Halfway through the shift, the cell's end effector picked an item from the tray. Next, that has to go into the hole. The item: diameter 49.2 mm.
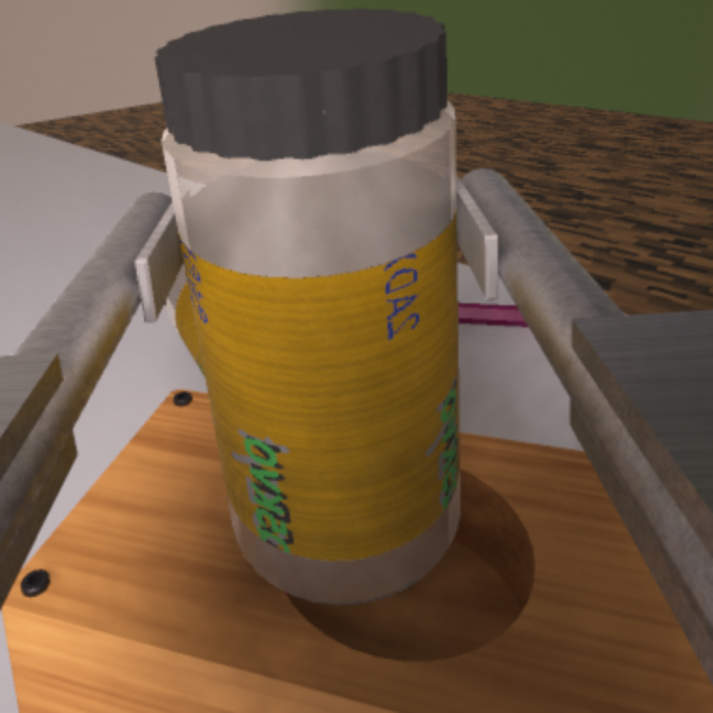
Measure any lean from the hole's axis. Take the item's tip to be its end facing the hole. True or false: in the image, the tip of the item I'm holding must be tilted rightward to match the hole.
False
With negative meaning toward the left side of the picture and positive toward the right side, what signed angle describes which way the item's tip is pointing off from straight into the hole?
+3°
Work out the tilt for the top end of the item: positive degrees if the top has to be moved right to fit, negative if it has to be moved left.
+3°
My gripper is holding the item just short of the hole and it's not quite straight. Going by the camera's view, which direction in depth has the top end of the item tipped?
Toward the camera
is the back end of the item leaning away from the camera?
no
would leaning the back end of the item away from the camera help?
yes
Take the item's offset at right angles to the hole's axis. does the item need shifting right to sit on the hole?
yes
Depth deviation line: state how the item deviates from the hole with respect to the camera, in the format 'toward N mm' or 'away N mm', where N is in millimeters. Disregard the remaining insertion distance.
away 3 mm
